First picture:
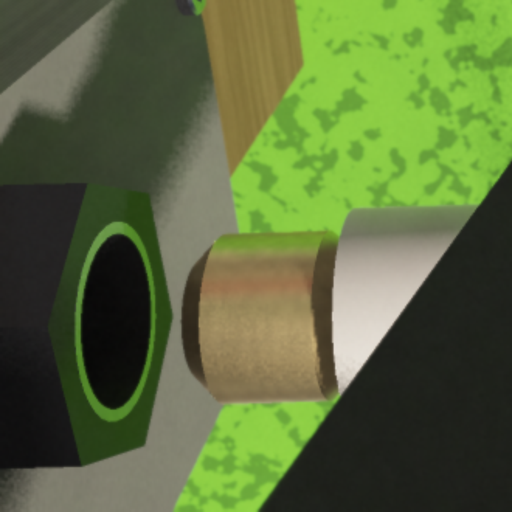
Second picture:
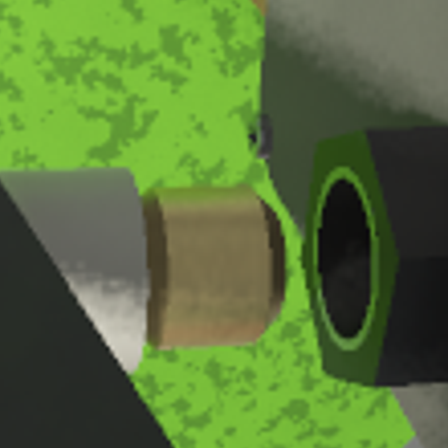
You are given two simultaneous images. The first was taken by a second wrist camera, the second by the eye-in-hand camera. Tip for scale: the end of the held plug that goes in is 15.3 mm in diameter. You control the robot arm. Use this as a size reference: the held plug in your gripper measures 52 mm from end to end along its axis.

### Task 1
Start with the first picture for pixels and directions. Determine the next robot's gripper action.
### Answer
It's lined up and straight, so slide it straight in.
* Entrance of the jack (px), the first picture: (117,320)
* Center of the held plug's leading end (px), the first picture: (201,319)
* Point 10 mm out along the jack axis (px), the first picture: (228,317)
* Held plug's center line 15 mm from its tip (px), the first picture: (368,313)
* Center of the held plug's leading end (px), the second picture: (270,263)
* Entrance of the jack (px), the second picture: (344,258)
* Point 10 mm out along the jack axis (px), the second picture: (246,264)
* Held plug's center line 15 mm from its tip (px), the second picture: (117,270)
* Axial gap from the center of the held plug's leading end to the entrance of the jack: 7.6 mm
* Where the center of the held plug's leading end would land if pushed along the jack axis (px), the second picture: (344,259)
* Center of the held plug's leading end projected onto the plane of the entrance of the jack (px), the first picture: (117,321)
